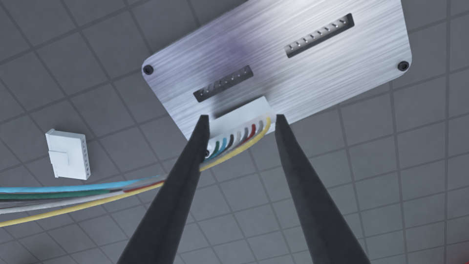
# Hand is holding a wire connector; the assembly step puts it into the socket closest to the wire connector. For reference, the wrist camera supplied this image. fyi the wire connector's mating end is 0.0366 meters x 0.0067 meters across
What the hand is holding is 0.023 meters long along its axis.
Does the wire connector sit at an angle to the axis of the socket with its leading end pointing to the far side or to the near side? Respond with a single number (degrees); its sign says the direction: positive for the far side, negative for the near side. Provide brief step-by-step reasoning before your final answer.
Leading end at [238, 113]
20 mm back along its center line: [242, 128]
If it were straight, that would be at [238, 129]
The difference has a component of 1.6 px to the near side
At about 1.65 px/mm, that's 1.6 / 1.65 = 1.0 mm
Its back end leans asin(1.0 / 20) = 3° that way, so its leading end points to the far side
Answer: +3

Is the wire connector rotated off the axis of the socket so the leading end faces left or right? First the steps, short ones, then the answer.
Leading end at [238, 113]
20 mm back along its center line: [242, 128]
If it were straight, that would be at [238, 129]
The difference has a component of 3.8 px right
At about 1.87 px/mm, that's 3.8 / 1.87 = 2.0 mm
Its back end leans asin(2.0 / 20) = 6° that way, so its leading end points left
Answer: left

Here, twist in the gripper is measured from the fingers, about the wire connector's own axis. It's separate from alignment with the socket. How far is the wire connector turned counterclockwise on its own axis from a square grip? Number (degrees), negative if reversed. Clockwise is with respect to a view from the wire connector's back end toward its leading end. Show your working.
Across its leading end, its midline runs from [211, 126] to [266, 100]
Square in the fingers, that would run from [207, 115] to [268, 112]
So it's rolled about 25° counterclockwise
Answer: +25

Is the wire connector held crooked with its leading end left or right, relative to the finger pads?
left

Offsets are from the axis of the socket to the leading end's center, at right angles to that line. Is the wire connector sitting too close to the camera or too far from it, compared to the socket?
Too far

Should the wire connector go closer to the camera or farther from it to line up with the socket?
Closer

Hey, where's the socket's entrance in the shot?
[222, 84]

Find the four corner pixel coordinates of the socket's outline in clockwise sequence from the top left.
[192, 92], [248, 64], [254, 75], [198, 103]

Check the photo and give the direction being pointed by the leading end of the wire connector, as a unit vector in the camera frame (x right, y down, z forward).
[-0.09, -0.45, 0.89]

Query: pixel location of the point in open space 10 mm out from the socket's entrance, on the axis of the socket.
[221, 90]

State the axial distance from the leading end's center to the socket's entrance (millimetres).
3.8

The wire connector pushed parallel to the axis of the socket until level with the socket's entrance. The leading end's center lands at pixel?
[238, 111]
